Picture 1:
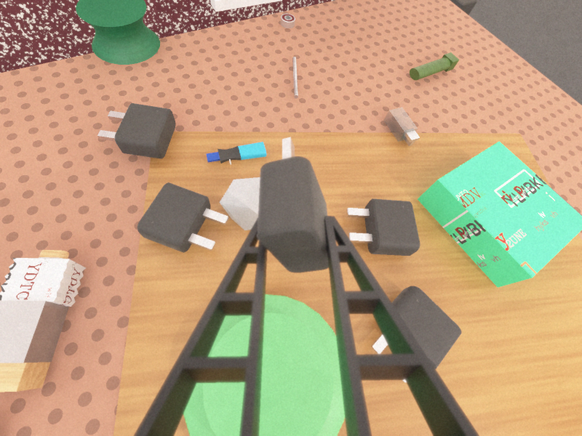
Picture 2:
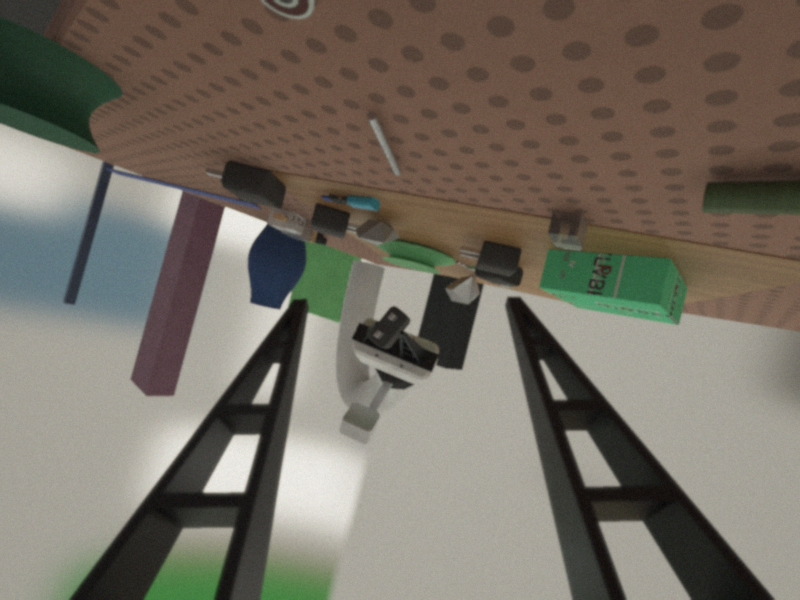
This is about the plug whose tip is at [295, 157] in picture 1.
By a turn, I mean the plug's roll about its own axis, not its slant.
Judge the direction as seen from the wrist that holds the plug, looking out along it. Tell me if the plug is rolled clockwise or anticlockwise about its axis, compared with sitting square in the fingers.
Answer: Anticlockwise
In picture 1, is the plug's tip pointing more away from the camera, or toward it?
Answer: Away
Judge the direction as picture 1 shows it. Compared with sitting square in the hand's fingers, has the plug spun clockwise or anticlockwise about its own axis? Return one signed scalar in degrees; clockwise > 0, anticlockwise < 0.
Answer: -18
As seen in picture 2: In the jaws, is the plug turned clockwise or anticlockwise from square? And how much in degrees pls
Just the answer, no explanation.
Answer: Clockwise, 18°
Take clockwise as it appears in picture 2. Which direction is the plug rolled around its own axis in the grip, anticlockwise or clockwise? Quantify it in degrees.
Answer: Clockwise, 18°
